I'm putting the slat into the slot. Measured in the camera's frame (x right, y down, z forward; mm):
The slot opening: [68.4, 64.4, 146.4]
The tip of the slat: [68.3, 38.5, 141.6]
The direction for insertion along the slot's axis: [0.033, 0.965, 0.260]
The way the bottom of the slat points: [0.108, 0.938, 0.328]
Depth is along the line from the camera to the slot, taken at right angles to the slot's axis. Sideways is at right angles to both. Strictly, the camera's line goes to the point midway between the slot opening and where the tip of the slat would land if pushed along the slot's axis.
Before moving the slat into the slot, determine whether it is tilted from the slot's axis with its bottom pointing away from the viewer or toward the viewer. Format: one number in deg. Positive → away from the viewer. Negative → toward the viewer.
6

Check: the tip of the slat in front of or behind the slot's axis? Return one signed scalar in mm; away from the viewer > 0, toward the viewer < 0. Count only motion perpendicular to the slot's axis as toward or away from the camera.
2.2

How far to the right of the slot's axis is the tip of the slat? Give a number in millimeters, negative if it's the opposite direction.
-0.4

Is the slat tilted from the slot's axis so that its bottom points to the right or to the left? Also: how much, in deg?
2° right
